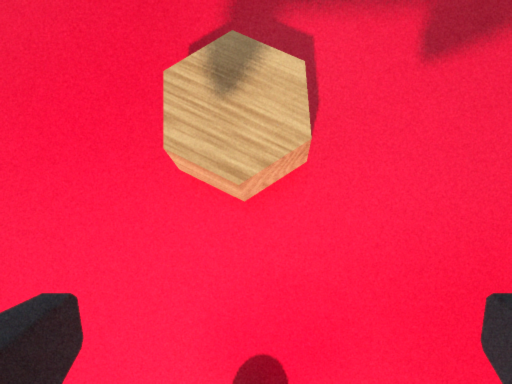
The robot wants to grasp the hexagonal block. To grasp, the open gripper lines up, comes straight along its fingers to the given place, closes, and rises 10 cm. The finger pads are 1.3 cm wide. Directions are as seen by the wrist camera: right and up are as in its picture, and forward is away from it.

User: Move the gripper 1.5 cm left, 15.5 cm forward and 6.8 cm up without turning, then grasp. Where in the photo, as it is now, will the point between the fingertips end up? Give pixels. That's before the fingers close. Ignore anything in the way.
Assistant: (237, 119)

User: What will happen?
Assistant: It's held firmly, and lifts cleanly.

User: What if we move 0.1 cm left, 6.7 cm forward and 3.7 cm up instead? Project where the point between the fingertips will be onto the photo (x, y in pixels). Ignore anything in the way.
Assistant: (264, 165)

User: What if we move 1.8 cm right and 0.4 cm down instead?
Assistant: (364, 337)
